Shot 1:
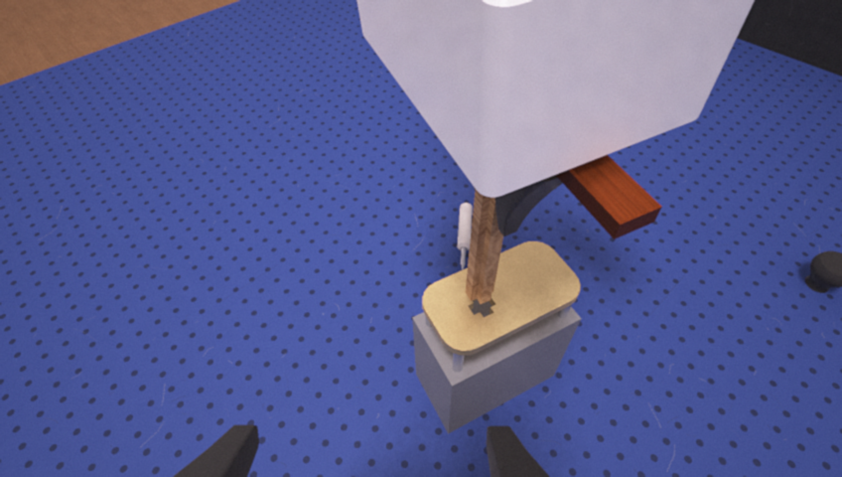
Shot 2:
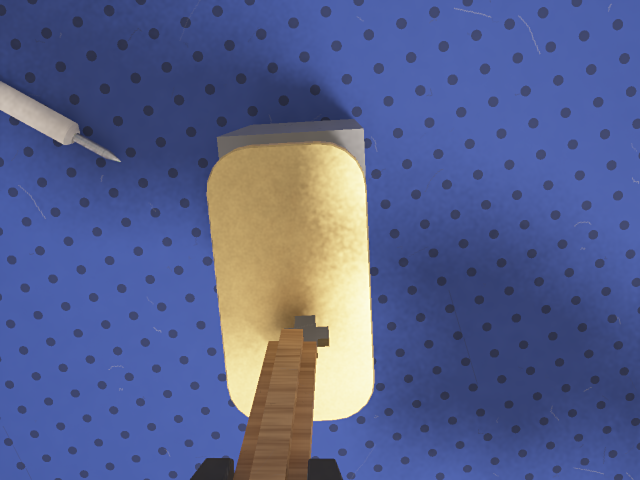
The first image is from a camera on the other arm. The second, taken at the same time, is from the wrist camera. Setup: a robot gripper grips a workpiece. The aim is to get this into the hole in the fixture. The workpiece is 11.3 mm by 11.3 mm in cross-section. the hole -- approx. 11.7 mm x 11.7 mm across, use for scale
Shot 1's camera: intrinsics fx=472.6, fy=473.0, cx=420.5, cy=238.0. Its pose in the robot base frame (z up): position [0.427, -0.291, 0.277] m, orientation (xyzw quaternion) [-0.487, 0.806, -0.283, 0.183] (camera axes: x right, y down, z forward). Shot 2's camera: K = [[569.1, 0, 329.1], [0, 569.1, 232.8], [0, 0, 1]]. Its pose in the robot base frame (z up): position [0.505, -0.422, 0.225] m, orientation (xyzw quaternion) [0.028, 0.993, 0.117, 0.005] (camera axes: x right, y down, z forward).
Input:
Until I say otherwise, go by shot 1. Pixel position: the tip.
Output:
(479, 292)
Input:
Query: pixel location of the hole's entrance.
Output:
(481, 305)
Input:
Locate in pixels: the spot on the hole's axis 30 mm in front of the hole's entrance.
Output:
(487, 265)
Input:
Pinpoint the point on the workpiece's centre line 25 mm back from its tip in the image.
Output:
(484, 257)
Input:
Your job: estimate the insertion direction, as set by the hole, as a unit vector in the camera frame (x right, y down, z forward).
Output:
[0.02, 0.63, 0.77]
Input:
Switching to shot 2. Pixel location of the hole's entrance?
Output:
(305, 337)
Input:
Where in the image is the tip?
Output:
(292, 351)
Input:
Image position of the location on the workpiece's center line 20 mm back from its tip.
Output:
(286, 393)
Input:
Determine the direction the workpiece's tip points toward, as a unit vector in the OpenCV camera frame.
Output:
[0.00, -0.23, 0.97]
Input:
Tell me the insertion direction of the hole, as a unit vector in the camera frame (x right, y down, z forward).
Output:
[0.00, -0.23, 0.97]
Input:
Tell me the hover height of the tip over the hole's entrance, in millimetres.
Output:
7.0
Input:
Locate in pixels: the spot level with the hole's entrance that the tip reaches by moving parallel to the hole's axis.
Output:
(294, 339)
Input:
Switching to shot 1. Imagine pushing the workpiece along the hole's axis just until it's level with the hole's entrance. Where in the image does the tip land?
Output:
(478, 300)
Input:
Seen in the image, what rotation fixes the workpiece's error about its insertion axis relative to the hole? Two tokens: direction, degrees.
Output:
anticlockwise 4
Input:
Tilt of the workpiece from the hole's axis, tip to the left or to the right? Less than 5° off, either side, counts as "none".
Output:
none
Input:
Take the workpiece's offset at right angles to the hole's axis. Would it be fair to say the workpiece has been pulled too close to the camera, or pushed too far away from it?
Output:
pushed
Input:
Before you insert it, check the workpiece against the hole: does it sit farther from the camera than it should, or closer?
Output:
Farther
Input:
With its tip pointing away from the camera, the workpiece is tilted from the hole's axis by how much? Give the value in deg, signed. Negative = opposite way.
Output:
0
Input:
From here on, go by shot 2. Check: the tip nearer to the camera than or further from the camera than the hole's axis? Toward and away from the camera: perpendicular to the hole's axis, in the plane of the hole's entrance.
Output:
further
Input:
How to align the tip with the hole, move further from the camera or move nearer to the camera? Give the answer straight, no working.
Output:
nearer
